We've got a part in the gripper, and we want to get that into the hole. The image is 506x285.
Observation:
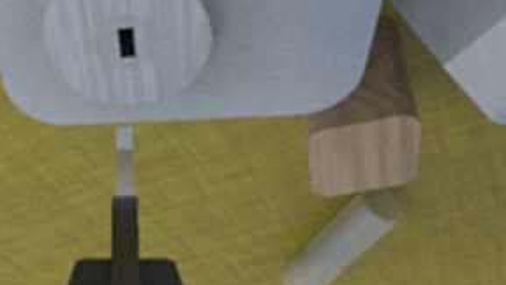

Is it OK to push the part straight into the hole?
No. Swing the part's tail end 4° to the far side, pivoting on its tip. Twist it 5° counterclockwise, as seen from its tail end. Then push it straight in.
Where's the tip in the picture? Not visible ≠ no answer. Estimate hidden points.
(124, 130)
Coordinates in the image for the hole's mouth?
(126, 42)
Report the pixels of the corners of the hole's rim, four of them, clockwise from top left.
(116, 27), (133, 27), (136, 57), (120, 57)
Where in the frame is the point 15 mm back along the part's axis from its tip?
(124, 201)
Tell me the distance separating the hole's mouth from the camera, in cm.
13.7 cm
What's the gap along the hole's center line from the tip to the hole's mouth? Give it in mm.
20.4 mm
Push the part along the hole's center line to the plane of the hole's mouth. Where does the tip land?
(127, 42)
